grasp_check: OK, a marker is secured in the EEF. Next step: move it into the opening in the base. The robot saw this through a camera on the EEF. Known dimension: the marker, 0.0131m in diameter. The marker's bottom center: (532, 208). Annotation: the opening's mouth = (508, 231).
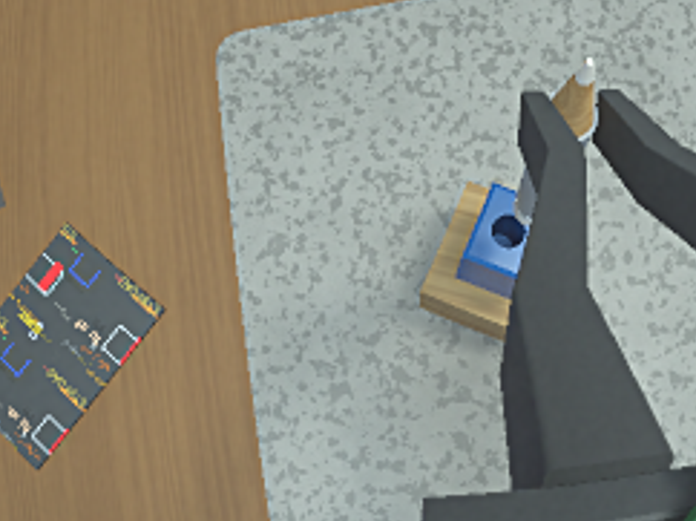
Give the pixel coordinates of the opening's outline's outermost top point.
(507, 214)
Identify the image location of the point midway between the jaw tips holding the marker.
(569, 117)
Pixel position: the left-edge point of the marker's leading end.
(516, 209)
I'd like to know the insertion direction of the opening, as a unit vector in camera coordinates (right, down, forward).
[0.12, 0.41, 0.90]
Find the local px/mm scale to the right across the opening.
2.4
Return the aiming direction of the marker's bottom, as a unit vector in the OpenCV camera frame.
[0.17, 0.42, 0.89]
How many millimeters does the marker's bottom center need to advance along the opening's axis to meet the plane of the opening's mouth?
Can't tell exactly when looking along the axis: about 32 to 63 mm. A side view would help.
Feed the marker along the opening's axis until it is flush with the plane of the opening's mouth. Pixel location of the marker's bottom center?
(511, 242)
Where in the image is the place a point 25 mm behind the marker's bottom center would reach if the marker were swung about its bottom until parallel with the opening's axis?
(544, 187)
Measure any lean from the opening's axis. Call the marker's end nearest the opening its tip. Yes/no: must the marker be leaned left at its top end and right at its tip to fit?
no
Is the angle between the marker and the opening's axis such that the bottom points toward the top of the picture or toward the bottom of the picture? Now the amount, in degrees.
0°
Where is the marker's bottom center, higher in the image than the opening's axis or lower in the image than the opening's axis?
Lower
